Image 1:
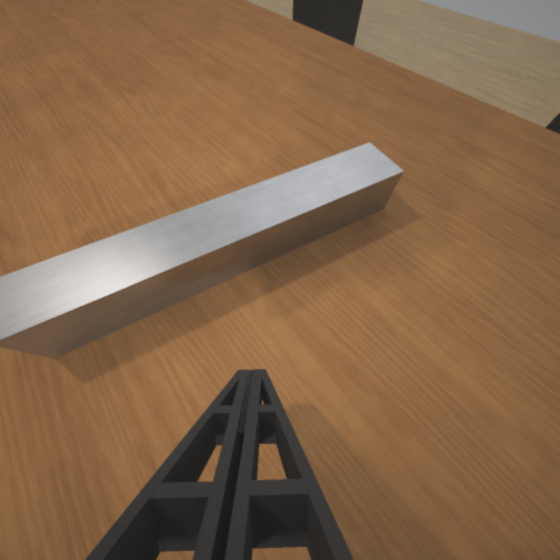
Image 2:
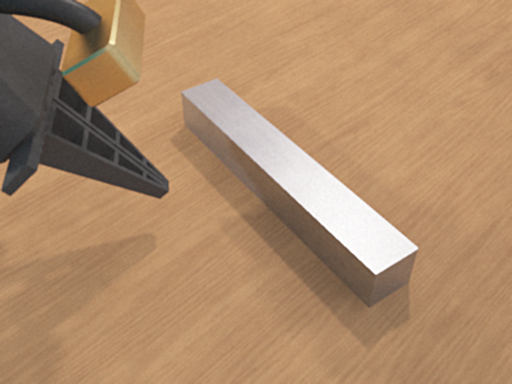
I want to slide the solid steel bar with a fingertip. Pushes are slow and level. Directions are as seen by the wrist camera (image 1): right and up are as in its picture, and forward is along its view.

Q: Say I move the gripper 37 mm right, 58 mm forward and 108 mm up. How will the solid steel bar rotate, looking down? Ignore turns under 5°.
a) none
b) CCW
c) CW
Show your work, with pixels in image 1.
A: The push goes from (252, 379) to (320, 172).
In image 1, it goes mostly up.
The center of mass is at (232, 236). Projected to the push's height, it's at (229, 224).
The push's line passes right of the center of mass.
Pushing up, right of the center of mass, turns it counterclockwise.
Answer: b

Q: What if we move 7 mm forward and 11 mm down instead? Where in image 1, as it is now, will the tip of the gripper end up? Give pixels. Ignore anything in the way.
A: (254, 399)

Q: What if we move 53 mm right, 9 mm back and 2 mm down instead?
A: (400, 394)

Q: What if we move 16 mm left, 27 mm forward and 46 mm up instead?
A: (226, 266)

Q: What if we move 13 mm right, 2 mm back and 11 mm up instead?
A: (286, 353)
